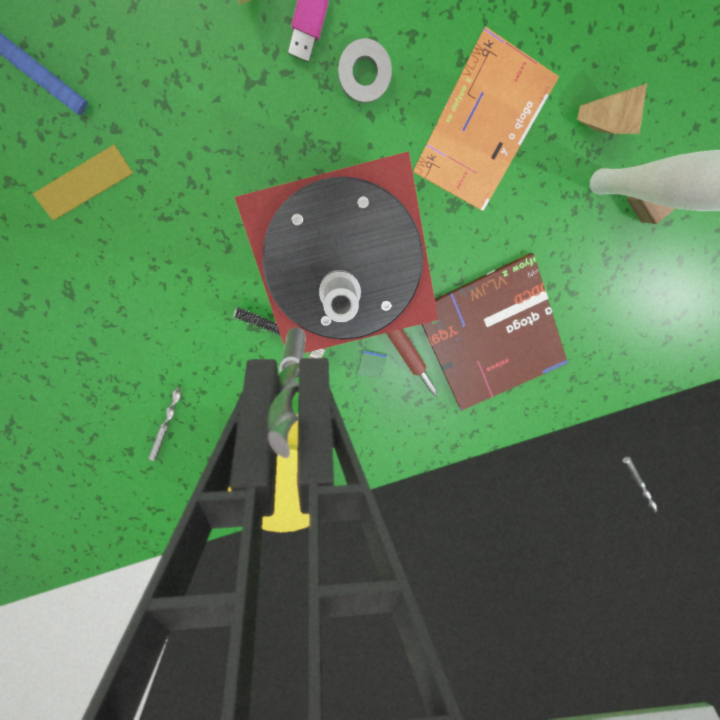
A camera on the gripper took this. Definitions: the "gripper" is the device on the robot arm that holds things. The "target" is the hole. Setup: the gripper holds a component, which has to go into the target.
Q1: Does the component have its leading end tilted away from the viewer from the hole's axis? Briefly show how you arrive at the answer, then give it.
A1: If it were straight, the component would be seen about 20° from end-on
It's seen about 16° from end-on
Its tail end leans 20 - 16 = 4° toward the viewer, so its leading end points away from the viewer
So: yes
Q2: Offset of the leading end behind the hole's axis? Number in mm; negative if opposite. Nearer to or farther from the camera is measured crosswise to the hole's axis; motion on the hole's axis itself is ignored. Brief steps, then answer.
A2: Leading end at (296, 335), hole at (341, 305)
Gap along the axis ≈ 8.0 mm
Pushed straight in, it lands at (298, 328)
Its miss has a component of 26.6 px away from the viewer
Scale that way ≈ 2.73 px/mm
Offset = 26.6 / 2.73 = 9.7 mm
So: 9.7
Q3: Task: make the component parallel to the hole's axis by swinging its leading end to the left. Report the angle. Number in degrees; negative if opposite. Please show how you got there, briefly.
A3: Leading end at (296, 335)
50 mm back along its center line: (286, 396)
If it were straight, that would be at (280, 408)
The difference has a component of 6.2 px to the right
At about 4.44 px/mm, that's 6.2 / 4.44 = 1.4 mm
Its tail end leans asin(1.4 / 50) = 2° that way, so its leading end points to the left
So: -2
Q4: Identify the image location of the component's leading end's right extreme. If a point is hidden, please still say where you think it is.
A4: (303, 336)
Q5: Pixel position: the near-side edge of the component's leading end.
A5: (296, 328)
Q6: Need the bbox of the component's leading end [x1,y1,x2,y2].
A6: [288, 328, 303, 342]
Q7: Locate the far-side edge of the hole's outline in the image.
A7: (340, 315)
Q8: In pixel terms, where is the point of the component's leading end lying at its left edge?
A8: (288, 335)
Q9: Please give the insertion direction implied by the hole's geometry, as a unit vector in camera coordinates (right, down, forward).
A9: [-0.06, -0.38, 0.92]
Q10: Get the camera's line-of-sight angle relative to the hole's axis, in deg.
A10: 15°
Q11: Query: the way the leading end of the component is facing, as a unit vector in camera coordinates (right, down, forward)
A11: [-0.10, -0.33, 0.94]
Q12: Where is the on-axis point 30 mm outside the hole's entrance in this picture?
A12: (343, 333)
